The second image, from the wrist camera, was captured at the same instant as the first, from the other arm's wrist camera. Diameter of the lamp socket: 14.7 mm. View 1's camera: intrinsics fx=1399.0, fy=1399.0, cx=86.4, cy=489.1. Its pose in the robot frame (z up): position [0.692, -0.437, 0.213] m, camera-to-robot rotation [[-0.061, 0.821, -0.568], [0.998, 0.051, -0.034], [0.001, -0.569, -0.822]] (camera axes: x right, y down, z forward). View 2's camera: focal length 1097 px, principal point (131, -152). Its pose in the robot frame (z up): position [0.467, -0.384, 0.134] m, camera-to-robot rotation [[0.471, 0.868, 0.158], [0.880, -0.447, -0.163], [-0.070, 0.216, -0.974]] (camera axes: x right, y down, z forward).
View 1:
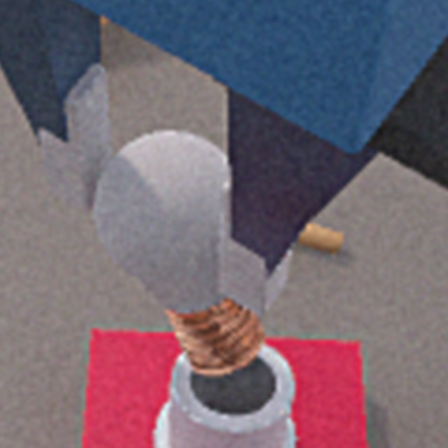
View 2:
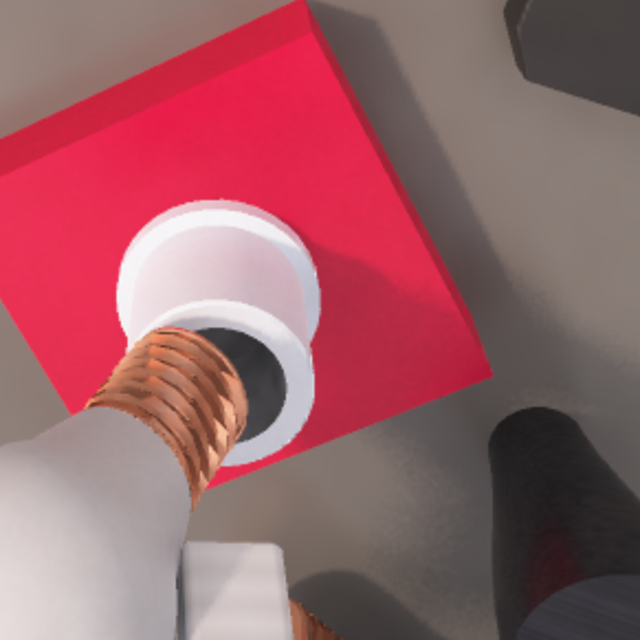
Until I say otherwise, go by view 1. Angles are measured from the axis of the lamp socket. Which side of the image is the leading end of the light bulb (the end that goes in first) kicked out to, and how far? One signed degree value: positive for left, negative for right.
-23°
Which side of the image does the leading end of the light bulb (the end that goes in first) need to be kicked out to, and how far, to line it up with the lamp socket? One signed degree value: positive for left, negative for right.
23°
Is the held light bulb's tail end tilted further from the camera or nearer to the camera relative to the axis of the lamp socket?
further
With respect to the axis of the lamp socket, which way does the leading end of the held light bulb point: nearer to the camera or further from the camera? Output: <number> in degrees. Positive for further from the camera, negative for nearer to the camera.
-9
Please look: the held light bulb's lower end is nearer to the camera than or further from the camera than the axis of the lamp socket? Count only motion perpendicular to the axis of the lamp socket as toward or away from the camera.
further
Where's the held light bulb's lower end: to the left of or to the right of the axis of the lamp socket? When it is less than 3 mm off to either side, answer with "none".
none
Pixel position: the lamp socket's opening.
(233, 381)
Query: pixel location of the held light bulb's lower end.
(226, 349)
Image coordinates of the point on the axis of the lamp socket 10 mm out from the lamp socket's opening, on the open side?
(238, 342)
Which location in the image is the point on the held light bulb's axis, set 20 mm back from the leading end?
(188, 255)
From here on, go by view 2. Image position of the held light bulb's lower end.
(190, 383)
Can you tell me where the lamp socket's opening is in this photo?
(218, 387)
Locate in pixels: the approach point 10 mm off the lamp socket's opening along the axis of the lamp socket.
(219, 456)
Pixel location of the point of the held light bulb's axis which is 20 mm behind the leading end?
(91, 521)
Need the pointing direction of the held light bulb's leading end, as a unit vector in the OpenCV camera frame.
[0.49, -0.20, 0.85]
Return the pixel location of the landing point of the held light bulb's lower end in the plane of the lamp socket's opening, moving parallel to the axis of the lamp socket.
(190, 362)
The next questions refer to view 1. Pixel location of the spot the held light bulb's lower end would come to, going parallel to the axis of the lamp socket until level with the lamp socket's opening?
(225, 362)
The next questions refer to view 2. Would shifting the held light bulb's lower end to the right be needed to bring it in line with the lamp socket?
yes
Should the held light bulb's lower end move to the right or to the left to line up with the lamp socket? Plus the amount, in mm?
3.1 mm right
